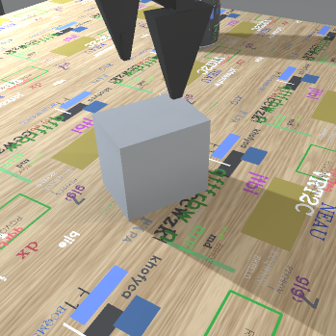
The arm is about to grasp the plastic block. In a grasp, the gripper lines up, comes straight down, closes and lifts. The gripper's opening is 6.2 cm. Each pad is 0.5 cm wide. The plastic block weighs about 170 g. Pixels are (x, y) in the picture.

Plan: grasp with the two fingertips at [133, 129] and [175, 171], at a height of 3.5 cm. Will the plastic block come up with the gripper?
Yes.
